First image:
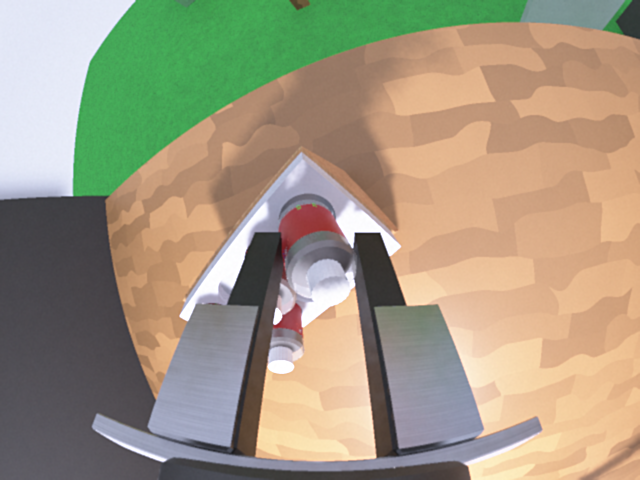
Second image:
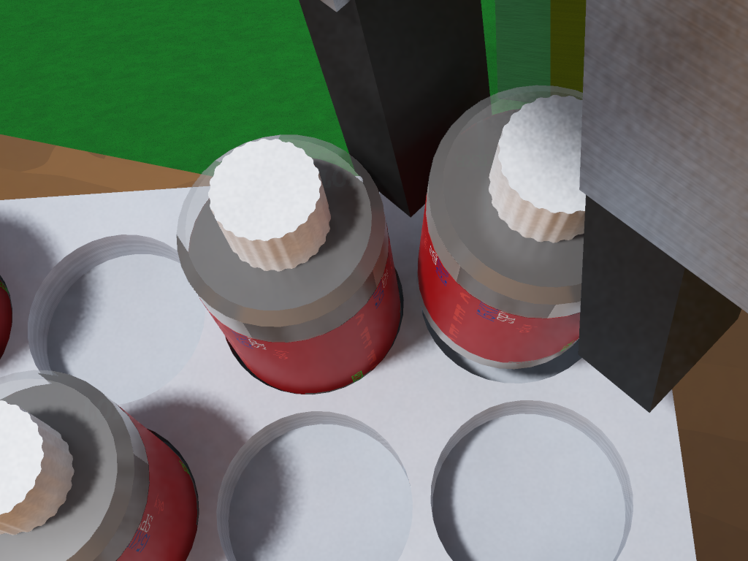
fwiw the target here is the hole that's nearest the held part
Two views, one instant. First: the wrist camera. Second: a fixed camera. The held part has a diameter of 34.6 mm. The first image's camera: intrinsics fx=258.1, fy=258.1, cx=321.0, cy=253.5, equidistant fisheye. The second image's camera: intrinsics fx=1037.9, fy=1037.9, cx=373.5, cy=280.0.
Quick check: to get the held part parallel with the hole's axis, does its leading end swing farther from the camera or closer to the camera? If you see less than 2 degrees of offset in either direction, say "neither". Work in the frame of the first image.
neither
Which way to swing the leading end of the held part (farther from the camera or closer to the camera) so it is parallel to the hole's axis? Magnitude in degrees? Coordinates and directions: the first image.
1 degree farther
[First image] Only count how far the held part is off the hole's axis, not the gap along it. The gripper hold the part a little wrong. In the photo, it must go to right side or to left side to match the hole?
Right side
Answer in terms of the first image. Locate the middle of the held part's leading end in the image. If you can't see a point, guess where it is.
(305, 224)
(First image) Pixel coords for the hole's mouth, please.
(307, 220)
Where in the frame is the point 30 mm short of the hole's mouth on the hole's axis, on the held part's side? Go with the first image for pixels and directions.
(310, 246)
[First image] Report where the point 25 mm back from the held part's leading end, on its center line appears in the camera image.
(313, 245)
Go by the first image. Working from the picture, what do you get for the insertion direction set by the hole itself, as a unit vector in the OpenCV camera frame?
[-0.11, -0.57, 0.81]
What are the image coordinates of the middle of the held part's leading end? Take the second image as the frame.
(506, 282)
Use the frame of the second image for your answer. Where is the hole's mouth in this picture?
(513, 293)
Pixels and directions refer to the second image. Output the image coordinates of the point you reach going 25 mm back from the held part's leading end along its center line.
(524, 240)
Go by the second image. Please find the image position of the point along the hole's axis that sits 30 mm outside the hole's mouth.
(520, 229)
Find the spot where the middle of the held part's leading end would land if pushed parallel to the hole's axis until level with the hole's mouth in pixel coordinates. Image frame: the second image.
(505, 290)
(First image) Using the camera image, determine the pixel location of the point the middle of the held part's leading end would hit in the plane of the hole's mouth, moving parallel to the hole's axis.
(305, 220)
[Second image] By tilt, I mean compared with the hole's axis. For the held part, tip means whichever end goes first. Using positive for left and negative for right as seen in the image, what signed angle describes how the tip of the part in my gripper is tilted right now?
6°
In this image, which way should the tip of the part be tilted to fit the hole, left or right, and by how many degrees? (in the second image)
Right, 6 degrees
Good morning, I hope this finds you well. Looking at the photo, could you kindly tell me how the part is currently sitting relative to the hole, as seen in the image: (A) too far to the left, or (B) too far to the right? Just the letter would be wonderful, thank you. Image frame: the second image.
A
